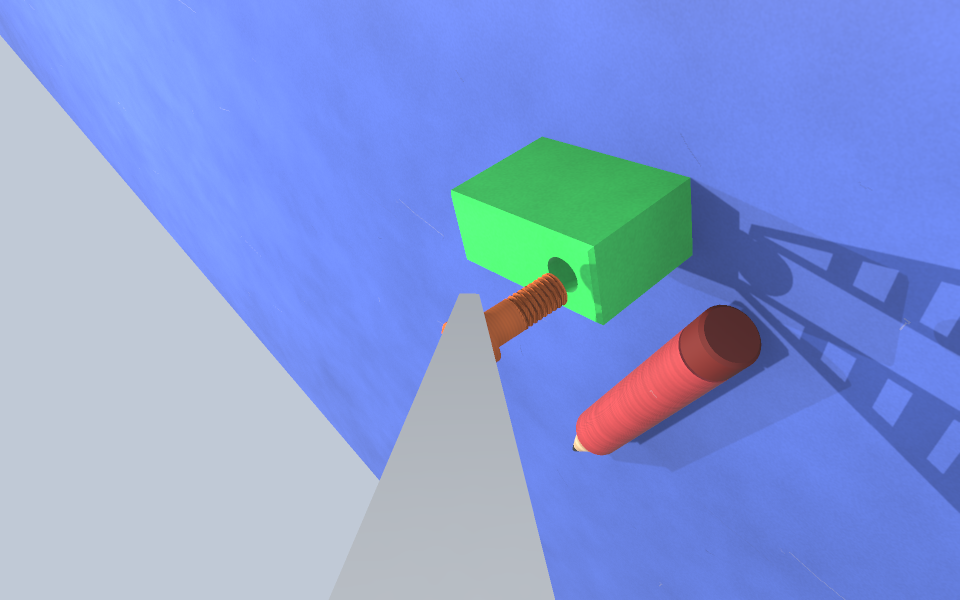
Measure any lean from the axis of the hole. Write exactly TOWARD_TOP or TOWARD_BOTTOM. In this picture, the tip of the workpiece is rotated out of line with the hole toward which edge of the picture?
TOWARD_BOTTOM
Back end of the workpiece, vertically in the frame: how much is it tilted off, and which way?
3°, up
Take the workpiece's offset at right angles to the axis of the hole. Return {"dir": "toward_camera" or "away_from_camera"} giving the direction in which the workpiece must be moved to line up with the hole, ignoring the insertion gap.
{"dir": "away_from_camera"}
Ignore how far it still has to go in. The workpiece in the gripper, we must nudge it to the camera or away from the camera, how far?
Away from the camera, 7.6 mm.
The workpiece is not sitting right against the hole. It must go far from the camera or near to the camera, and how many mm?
Far from the camera, by 7.6 mm.
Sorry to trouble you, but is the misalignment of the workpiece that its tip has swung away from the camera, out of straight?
No
